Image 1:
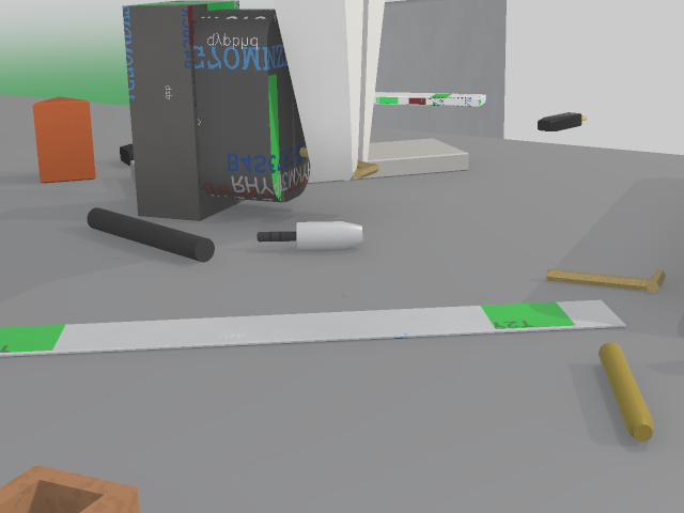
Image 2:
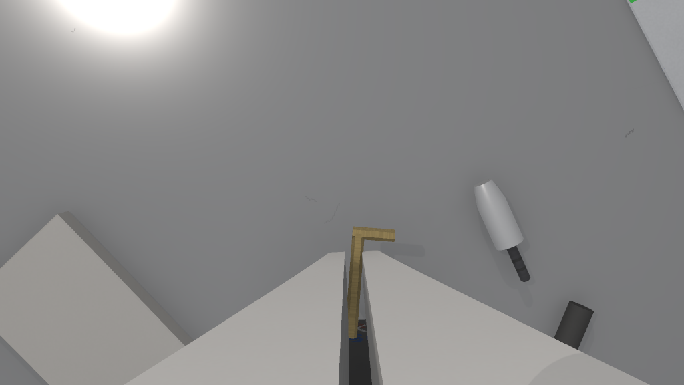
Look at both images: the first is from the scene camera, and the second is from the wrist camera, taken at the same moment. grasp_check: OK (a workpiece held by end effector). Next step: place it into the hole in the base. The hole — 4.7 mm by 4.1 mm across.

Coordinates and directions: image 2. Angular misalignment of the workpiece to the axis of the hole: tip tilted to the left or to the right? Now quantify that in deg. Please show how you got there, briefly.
Tip at (350,337)
30 mm back along its center line: (358,240)
If it were straight, that would be at (345,241)
The difference has a component of 13.1 px to the right
At about 3.24 px/mm, that's 13.1 / 3.24 = 4.0 mm
Its back end leans asin(4.0 / 30) = 8° that way, so its tip points to the left
Answer: 8 deg left

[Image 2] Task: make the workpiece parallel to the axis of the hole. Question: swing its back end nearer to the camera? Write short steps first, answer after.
If it were straight, the workpiece would be seen about 70° from end-on
It's seen about 78° from end-on
Its back end leans 78 - 70 = 8° further from the camera, so its tip points nearer to the camera
Answer: yes

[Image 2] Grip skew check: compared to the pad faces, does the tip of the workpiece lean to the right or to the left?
left
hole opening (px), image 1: (300,151)
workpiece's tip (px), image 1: (301,151)
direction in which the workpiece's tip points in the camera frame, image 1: [-0.86, -0.25, 0.44]
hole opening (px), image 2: (351,338)
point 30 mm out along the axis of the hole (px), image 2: (345,243)
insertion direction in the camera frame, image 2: [0.06, 0.99, 0.09]
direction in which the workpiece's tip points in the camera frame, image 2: [-0.08, 1.00, -0.05]
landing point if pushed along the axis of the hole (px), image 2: (350,338)
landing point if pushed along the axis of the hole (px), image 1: (300,151)
